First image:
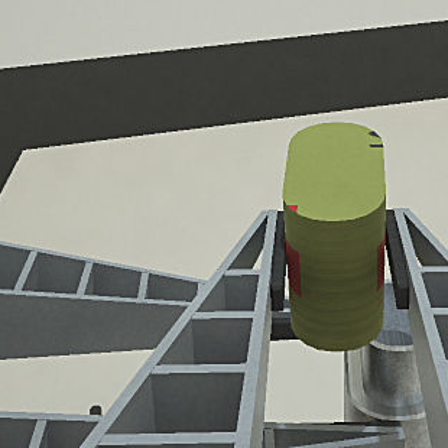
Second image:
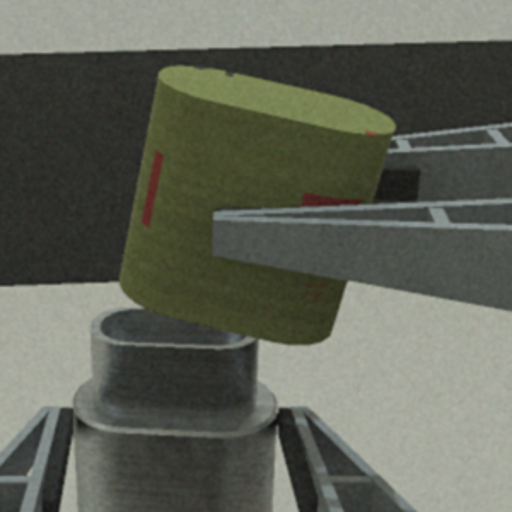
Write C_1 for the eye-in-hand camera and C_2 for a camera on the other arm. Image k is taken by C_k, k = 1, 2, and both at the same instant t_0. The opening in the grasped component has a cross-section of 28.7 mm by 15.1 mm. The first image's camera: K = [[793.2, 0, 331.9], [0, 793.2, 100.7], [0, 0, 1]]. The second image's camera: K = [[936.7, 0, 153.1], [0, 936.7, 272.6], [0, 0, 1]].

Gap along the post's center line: 10.4 mm
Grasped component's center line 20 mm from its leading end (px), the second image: [257, 174]
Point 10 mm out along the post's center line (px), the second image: [174, 270]
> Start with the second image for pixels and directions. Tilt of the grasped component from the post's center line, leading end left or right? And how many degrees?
11 degrees left
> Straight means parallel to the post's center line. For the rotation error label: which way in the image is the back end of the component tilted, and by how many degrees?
Right, 11°
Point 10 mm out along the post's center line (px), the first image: [394, 271]
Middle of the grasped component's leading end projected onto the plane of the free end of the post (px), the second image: [224, 365]
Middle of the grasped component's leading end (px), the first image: [337, 292]
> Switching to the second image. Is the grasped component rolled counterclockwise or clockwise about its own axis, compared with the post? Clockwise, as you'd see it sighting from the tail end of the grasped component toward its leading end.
Clockwise
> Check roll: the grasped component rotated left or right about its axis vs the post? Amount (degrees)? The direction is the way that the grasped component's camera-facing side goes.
3 degrees left
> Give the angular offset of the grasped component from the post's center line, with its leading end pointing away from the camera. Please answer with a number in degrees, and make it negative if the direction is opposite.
2
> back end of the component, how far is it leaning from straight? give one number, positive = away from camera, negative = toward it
-2°
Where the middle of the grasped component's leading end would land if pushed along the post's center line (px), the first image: [337, 336]
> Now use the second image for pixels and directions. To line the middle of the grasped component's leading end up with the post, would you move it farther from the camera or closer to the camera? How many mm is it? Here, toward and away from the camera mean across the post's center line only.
12.9 mm farther
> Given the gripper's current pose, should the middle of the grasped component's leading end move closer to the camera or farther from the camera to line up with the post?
Farther
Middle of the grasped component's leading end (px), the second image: [225, 302]
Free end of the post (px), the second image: [174, 326]
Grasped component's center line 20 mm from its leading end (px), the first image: [336, 213]
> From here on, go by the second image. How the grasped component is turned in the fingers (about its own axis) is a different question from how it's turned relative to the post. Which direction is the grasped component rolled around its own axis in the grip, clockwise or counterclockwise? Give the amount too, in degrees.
3 degrees clockwise
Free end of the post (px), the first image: [393, 312]
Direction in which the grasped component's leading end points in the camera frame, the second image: [-0.19, 0.89, 0.42]
